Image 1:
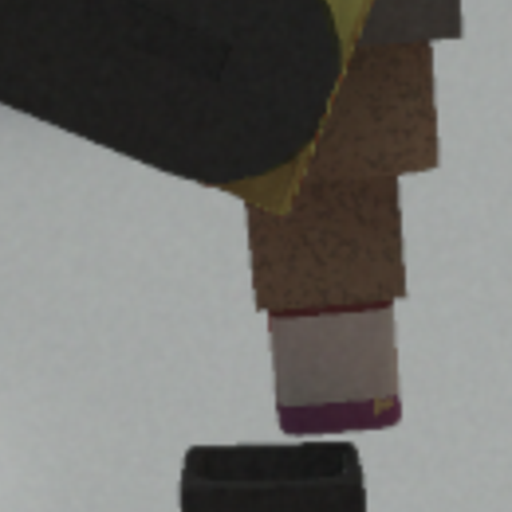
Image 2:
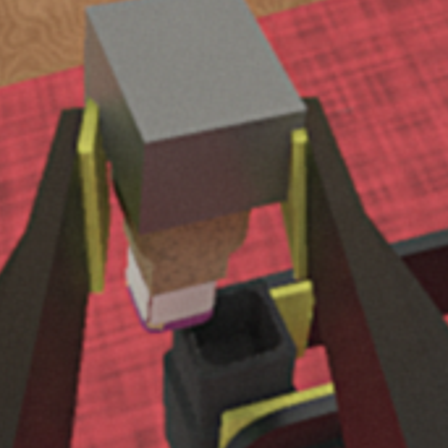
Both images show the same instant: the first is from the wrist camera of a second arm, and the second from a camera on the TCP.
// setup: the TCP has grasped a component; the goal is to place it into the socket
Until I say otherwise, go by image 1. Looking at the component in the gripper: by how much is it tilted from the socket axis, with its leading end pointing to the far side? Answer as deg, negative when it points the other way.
3
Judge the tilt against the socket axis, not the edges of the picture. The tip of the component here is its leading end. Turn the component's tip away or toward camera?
toward
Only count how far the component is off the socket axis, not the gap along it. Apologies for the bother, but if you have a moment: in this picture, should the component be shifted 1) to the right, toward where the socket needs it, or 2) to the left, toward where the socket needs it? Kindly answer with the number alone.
2
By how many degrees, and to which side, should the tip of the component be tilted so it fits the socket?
3° to the left
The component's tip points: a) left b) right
b
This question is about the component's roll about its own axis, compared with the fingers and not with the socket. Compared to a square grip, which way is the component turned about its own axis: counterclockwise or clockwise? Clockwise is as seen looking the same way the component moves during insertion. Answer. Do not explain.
counterclockwise
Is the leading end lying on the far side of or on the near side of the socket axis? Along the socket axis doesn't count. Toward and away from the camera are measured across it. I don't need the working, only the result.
far side
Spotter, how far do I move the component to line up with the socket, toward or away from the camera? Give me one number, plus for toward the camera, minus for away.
+8.3 mm
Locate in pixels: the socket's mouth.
(271, 461)
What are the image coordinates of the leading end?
(338, 418)
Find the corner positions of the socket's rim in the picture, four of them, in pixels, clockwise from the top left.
(201, 448), (340, 443), (347, 476), (196, 481)
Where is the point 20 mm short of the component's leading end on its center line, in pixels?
(320, 201)
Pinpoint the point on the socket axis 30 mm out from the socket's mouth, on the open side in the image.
(259, 113)
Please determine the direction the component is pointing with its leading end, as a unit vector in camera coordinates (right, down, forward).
[0.06, 0.95, 0.31]
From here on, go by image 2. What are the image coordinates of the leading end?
(169, 300)
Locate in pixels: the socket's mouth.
(233, 325)
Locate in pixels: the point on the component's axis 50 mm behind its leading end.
(192, 61)
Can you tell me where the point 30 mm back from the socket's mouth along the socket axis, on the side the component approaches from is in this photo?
(239, 189)
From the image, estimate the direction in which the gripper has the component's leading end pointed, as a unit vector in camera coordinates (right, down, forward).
[-0.14, 0.70, 0.70]
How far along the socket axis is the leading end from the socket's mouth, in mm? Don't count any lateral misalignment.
2.0 mm
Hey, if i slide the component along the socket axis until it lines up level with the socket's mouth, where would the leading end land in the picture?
(169, 308)
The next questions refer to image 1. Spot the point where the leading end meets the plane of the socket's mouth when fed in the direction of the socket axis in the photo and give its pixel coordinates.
(339, 439)
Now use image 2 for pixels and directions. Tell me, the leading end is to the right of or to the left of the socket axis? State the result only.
left
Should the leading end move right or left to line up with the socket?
right
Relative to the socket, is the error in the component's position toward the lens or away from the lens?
Away from the lens
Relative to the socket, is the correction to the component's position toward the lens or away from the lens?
Toward the lens
